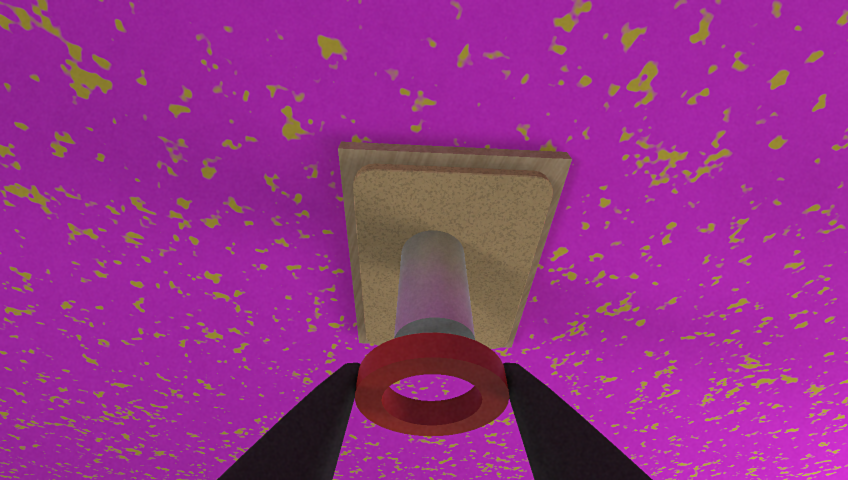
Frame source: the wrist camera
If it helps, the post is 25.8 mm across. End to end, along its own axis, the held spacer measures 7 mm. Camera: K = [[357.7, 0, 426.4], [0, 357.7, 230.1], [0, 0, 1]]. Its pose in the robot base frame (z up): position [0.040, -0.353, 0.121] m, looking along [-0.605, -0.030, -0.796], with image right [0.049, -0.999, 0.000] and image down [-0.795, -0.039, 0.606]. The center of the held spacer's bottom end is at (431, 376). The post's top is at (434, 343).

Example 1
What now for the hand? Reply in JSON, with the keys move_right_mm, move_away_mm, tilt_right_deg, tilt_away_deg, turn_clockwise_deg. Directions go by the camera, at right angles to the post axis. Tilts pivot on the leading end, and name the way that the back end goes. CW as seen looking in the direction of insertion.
{"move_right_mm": 1.0, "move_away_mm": 0.8, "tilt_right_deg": 0, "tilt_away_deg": 0, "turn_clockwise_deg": 0}
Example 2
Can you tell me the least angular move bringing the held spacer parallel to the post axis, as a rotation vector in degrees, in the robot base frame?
[0, 0, 0]
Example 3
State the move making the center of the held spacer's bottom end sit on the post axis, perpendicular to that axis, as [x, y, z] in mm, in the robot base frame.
[-0.7, -1.1, 0.0]
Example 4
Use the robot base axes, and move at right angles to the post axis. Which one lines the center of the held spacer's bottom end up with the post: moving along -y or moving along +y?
-y
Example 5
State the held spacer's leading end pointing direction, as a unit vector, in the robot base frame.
[0.00, 0.00, -1.00]
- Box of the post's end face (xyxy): [394, 317, 475, 366]
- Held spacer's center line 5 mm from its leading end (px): (431, 393)
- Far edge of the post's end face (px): (434, 366)
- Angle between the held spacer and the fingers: 25.7 degrees
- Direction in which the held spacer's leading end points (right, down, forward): [0.00, -0.61, 0.80]
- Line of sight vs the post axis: 54.9 degrees
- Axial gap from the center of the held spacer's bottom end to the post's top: 11.6 mm
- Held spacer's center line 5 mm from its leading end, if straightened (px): (431, 393)
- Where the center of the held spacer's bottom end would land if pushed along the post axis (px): (431, 342)
